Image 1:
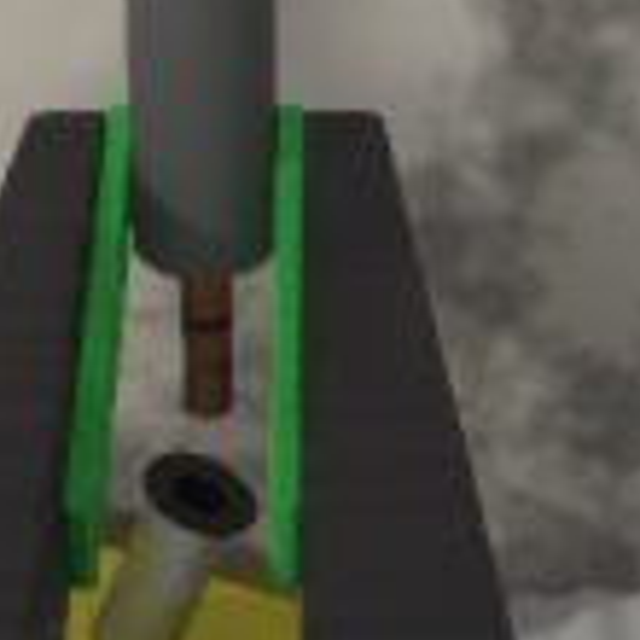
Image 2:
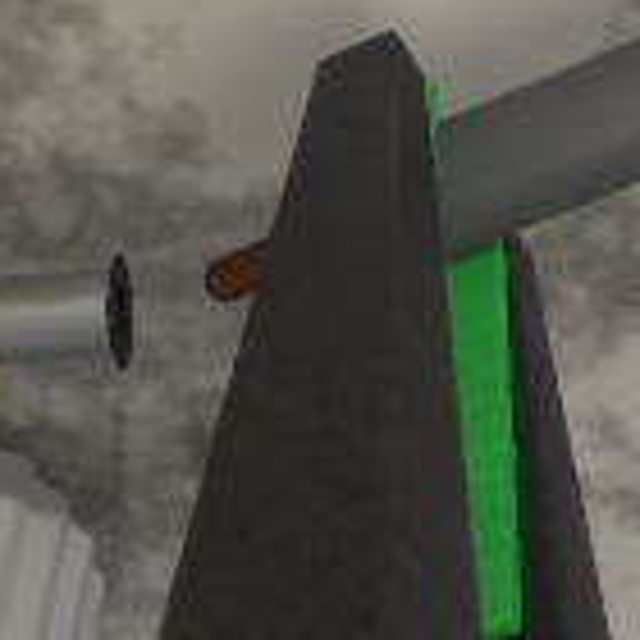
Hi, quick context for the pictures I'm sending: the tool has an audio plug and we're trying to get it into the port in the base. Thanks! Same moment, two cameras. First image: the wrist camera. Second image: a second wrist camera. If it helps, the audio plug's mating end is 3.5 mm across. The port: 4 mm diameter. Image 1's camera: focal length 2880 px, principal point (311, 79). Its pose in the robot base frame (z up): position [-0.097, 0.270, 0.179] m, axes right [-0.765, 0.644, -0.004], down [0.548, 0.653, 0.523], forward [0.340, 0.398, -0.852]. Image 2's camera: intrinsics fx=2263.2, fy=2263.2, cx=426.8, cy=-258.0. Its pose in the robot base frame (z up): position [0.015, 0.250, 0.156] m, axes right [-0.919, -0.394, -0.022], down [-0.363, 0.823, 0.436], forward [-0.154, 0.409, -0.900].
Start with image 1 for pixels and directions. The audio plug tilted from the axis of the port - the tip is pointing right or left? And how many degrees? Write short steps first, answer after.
Tip at (209, 410)
30 mm back along its center line: (200, 30)
If it were straight, that would be at (366, 62)
The difference has a component of 163.9 px left
At about 15.67 px/mm, that's 163.9 / 15.67 = 10.5 mm
Its tail end leans asin(10.5 / 30) = 20° that way, so its tip points right
=> 20° right

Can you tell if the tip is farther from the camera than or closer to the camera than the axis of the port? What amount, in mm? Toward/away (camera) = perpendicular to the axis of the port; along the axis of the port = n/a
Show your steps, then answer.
Image 1: tip at (209, 410), port at (200, 494)
Image 2: tip at (212, 285), port at (120, 311)
Let g be the gap along the axis, d the offset away from image 1's camera, and s the offset to the right in image 1
s ≈ -1.9 mm
In image 1 it looks 5.5 mm out along the axis: 0.79 g + 0.61 d = 5.5
In image 2 it looks 6.9 mm out along the axis: 0.98 g + 0.19 d + 0.09 s = 6.9
Solving: g = 7.3 mm, d = -0.4 mm
=> 0.4 mm closer

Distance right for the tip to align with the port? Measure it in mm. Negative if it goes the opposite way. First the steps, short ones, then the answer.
Tip at (209, 410), port at (200, 494)
Gap along the axis ≈ 7.3 mm
Pushed straight in, it lands at (174, 487)
Its miss has a component of 27.0 px left
Scale that way ≈ 14.23 px/mm
Offset = 27.0 / 14.23 = 1.9 mm
=> 1.9
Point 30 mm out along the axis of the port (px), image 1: (354, 160)
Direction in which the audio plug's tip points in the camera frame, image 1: [0.00, 0.86, 0.50]
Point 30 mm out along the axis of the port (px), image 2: (514, 284)
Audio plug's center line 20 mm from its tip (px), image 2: (450, 187)
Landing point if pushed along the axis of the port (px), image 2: (116, 291)

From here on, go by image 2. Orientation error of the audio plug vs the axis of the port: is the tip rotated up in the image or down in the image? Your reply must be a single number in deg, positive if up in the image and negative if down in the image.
-17

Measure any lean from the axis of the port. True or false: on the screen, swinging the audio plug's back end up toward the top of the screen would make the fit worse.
True
